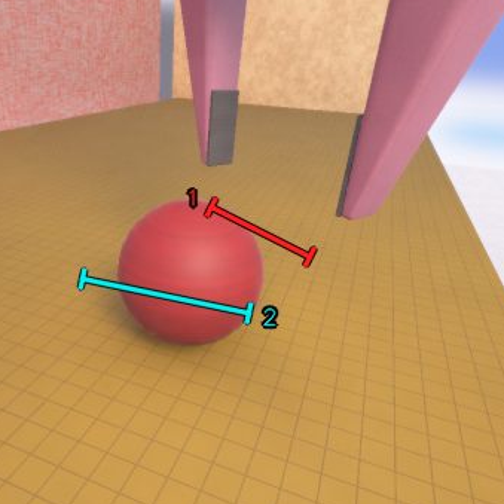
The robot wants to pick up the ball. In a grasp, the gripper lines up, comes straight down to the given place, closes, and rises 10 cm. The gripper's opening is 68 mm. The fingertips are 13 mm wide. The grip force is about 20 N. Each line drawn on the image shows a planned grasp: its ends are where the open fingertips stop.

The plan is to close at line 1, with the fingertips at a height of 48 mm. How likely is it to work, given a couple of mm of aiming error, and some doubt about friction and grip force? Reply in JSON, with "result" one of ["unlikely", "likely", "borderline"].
{"result": "unlikely"}
